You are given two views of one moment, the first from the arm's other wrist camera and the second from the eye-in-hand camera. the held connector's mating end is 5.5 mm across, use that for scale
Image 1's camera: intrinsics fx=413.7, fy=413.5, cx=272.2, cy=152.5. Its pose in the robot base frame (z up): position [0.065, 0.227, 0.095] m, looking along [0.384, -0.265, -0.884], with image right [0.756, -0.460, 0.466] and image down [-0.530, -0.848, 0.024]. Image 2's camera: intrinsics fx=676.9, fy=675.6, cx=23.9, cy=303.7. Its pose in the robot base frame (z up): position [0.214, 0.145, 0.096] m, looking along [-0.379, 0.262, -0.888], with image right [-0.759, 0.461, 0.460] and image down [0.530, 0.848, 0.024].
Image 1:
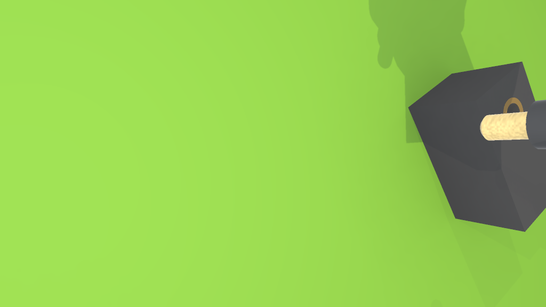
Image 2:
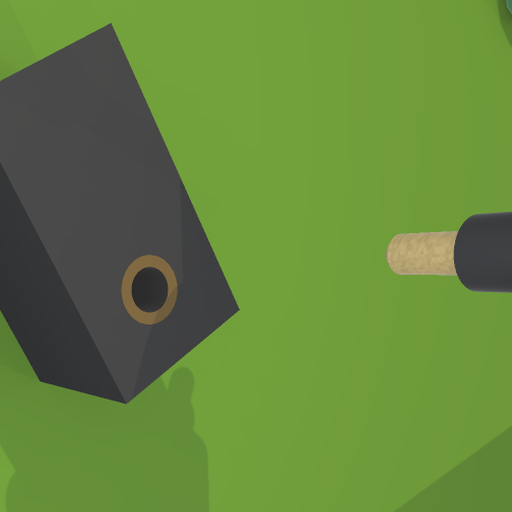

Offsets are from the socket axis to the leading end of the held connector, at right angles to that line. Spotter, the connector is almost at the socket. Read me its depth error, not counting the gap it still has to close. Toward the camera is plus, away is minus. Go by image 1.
+31.4 mm

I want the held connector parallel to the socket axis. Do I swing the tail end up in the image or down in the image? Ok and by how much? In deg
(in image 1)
down, 1°

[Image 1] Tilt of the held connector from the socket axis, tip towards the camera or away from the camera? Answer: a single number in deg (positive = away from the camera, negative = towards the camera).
-3

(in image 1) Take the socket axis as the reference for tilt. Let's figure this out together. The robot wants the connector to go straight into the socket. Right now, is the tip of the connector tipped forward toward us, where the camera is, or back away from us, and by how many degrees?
Forward toward us, 3 degrees.
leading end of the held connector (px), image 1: (485, 127)
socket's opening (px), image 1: (513, 113)
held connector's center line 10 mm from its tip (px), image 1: (533, 125)
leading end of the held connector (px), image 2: (395, 254)
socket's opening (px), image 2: (149, 289)
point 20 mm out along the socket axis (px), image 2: (267, 290)
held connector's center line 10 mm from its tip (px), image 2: (470, 253)
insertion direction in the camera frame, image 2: [-0.46, -0.02, 0.89]
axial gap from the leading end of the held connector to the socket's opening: 13.4 mm
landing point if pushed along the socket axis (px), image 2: (313, 257)
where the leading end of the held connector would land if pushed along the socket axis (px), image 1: (435, 129)

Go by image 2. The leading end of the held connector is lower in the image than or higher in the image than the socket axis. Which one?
higher

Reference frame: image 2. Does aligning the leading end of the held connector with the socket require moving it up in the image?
no

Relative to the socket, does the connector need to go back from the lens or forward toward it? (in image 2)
Forward toward the lens, 31.3 mm.
